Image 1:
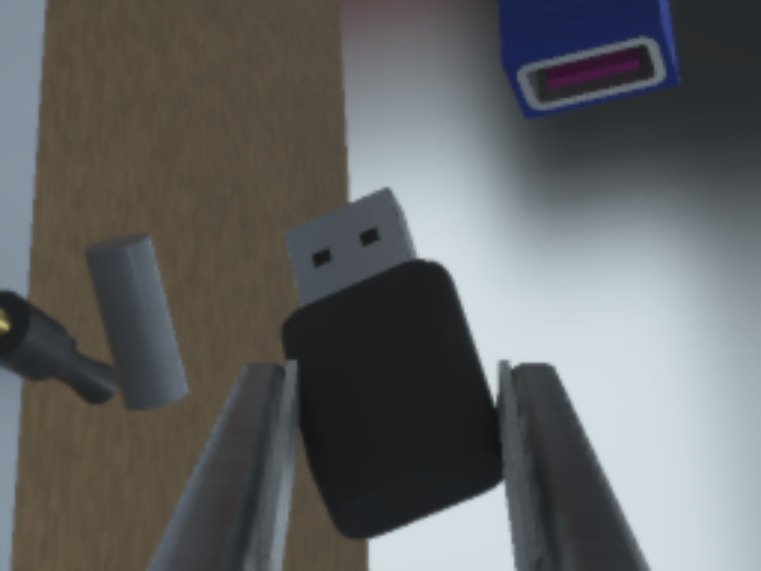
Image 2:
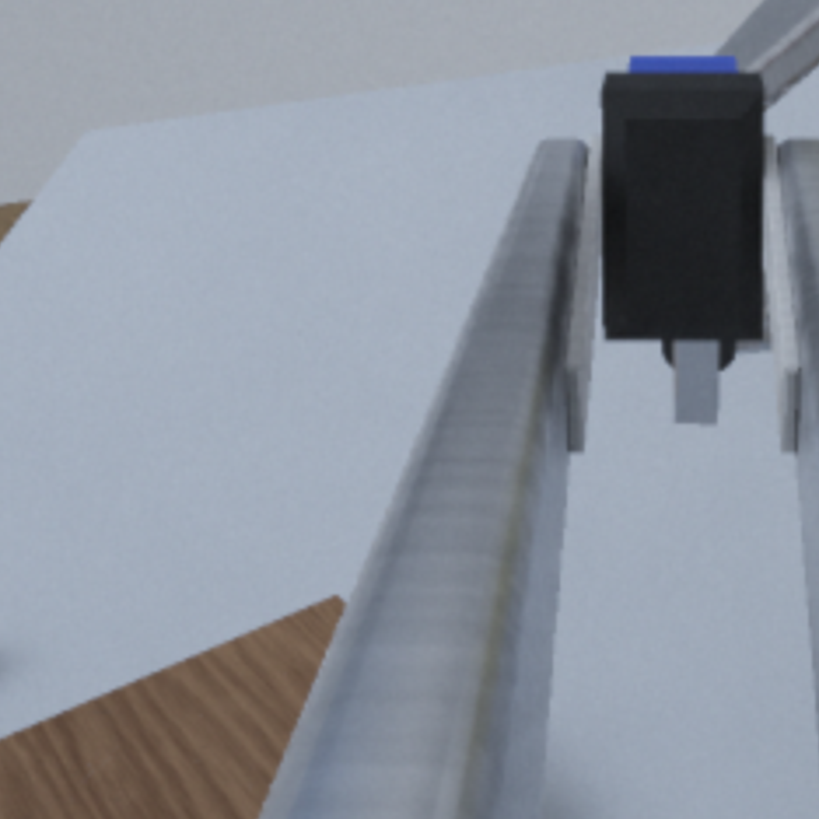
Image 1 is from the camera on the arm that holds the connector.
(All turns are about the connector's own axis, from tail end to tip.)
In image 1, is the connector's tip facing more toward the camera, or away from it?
away

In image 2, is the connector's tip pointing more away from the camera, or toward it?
toward

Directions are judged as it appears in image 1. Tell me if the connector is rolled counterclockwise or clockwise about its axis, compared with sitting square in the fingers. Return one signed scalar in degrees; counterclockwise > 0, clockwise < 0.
22

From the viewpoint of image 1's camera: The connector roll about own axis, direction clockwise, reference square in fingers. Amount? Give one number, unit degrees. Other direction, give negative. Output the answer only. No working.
-22
